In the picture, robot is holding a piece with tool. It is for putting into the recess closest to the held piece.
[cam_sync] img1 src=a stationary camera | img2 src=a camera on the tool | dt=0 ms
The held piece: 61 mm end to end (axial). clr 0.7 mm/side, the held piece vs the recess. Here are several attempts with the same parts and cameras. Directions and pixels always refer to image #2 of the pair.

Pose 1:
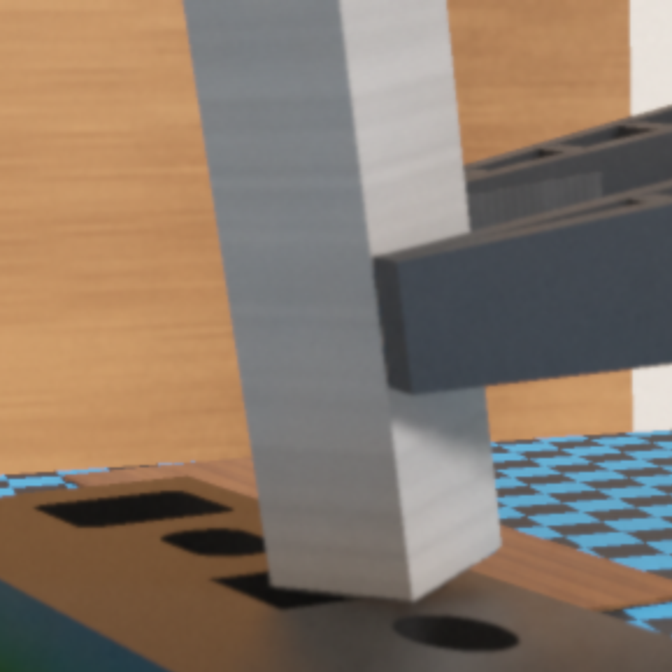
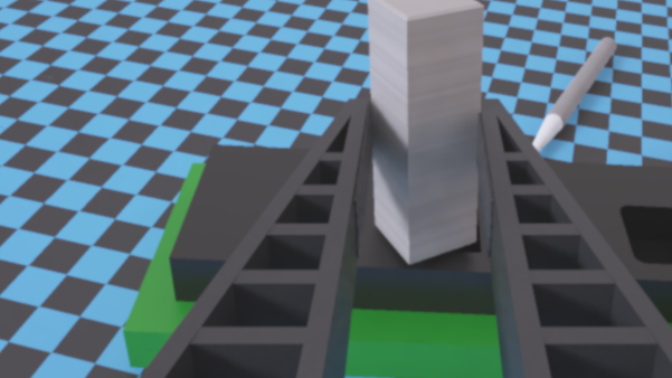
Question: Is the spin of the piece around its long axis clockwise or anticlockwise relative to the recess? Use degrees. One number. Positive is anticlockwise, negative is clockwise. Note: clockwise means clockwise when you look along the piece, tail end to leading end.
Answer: 29
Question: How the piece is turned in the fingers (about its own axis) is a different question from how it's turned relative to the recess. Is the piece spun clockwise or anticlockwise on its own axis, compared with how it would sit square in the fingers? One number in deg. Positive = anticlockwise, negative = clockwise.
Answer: 29
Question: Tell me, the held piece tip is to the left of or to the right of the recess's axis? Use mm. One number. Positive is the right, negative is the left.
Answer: -3.7
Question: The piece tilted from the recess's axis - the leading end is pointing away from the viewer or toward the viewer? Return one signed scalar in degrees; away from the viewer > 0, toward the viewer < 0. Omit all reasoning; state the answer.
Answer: -6
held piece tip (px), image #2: (424, 234)
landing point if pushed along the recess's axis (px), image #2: (424, 238)
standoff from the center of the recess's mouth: 1.3 mm

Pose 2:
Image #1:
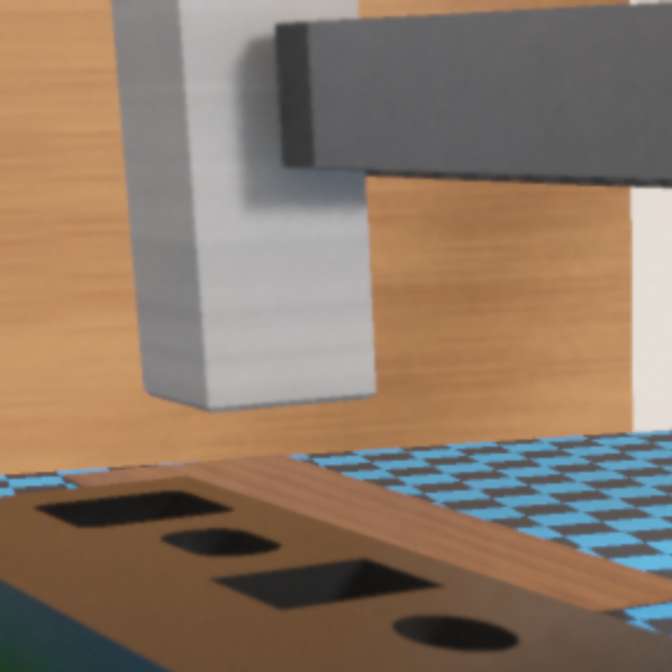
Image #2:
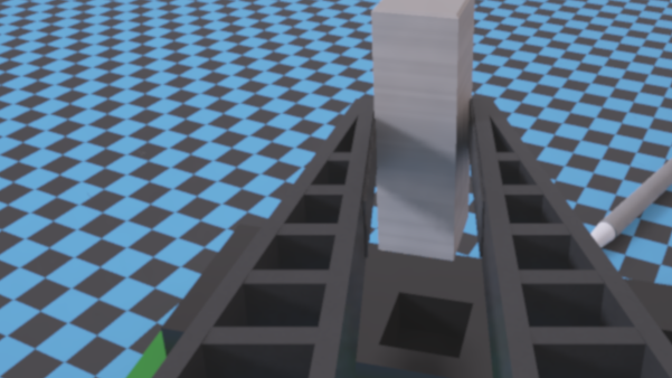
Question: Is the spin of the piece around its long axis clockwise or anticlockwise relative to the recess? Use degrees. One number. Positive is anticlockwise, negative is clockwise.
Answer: -1
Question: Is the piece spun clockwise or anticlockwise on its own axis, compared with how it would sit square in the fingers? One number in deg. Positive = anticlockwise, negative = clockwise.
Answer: -14
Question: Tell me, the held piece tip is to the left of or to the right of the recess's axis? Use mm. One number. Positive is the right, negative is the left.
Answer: -0.7
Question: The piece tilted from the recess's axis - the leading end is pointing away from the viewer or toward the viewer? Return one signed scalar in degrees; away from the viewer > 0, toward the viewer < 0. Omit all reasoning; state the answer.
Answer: 0
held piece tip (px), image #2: (424, 234)
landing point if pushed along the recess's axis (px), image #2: (424, 301)
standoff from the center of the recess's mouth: 21.0 mm

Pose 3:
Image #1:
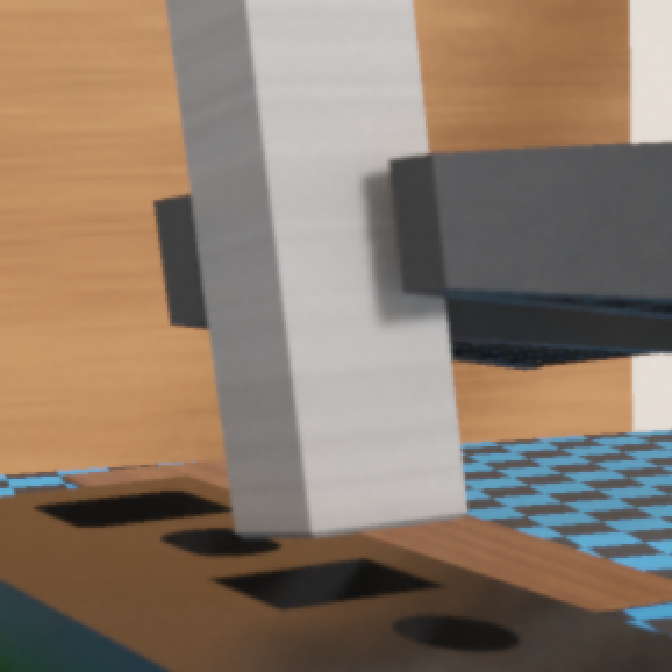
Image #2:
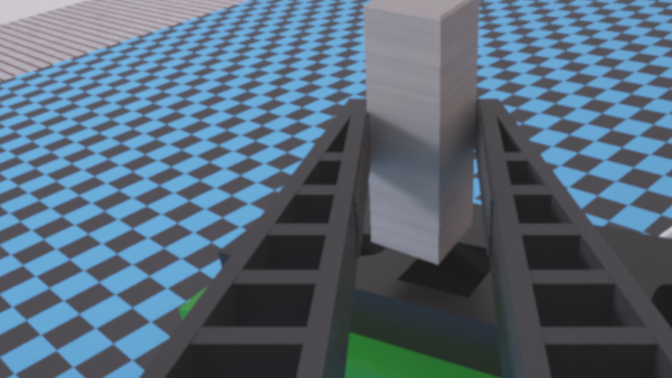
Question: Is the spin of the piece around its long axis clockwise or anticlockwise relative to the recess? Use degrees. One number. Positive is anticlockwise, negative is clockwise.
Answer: 2
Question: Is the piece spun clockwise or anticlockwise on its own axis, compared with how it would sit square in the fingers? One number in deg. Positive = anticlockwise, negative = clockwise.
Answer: -29
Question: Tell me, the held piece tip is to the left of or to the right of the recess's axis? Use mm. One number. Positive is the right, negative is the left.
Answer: -6.0
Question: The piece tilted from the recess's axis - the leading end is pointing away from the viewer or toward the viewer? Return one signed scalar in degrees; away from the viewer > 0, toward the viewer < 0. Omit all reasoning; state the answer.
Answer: 5
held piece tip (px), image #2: (422, 234)
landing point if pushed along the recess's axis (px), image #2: (426, 259)
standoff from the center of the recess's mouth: 7.2 mm
